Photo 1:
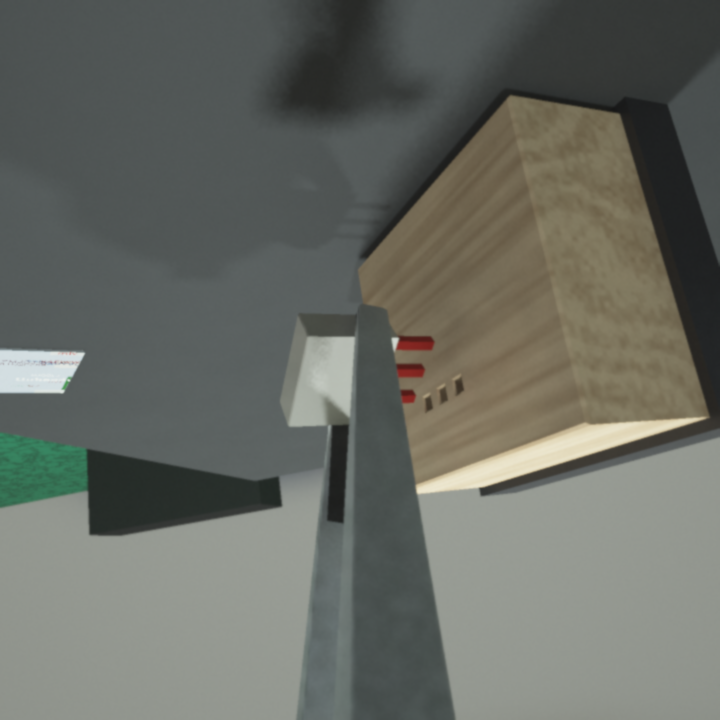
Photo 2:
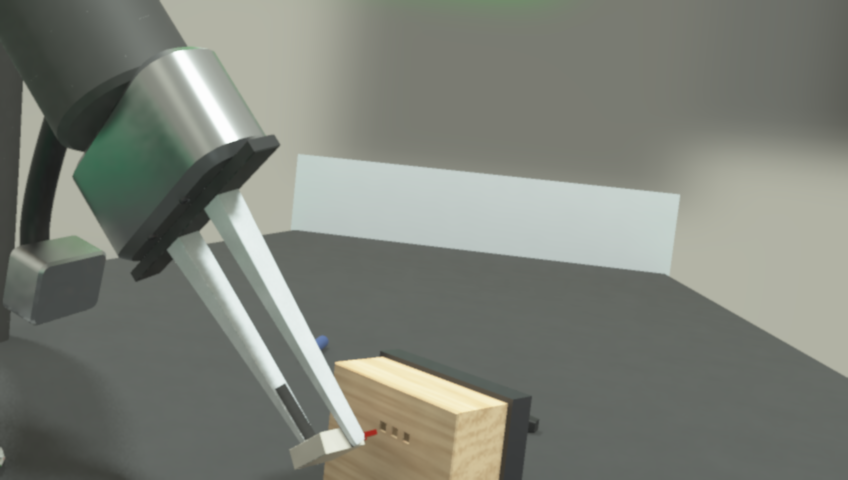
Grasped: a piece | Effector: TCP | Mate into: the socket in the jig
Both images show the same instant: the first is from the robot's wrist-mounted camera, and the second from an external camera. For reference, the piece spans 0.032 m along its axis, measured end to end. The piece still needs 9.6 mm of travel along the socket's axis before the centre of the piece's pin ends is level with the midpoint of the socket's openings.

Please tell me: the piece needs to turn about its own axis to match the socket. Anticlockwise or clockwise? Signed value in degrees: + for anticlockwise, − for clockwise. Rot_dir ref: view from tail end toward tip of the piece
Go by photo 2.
-35
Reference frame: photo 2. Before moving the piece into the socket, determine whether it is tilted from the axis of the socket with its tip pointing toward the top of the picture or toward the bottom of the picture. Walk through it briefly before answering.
Tip at [365, 437]
30 mm back along its center line: [311, 450]
If it were straight, that would be at [310, 448]
The difference has a component of 2.4 px toward the bottom of the picture
At about 2.42 px/mm, that's 2.4 / 2.42 = 1.0 mm
Its tail end leans asin(1.0 / 30) = 2° that way, so its tip points toward the top of the picture
Final answer: Up
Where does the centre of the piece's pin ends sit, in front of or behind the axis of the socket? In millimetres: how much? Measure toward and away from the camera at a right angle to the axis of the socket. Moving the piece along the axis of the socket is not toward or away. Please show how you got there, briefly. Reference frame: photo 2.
Photo 2: tip at [365, 437], socket at [394, 432]
Photo 1: tip at [422, 370], socket at [442, 394]
Let g be the gap along the axis, d the offset away from photo 2's camera, and s the offset downward in photo 2
s ≈ -0.1 mm
In photo 2 it looks 13.4 mm out along the axis: 0.76 g + 0.65 d = 13.4
In photo 1 it looks 4.5 mm out along the axis: 0.86 g - 0.39 d + 0.33 s = 4.5
Solving: g = 9.6 mm, d = 9.4 mm
Final answer: Behind, 9.4 mm
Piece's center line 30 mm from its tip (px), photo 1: [302, 371]
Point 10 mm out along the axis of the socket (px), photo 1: [407, 395]
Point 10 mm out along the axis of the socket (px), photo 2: [377, 435]
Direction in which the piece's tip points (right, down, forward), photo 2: [0.71, 0.00, 0.71]
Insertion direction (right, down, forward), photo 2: [0.72, 0.03, 0.69]
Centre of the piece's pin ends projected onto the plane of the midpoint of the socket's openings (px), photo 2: [381, 434]
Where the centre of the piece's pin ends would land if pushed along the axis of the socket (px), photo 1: [456, 369]
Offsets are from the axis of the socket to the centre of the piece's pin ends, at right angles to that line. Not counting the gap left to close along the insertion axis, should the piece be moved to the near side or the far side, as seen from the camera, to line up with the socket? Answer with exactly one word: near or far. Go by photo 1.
far
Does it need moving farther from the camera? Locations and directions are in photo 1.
Yes.
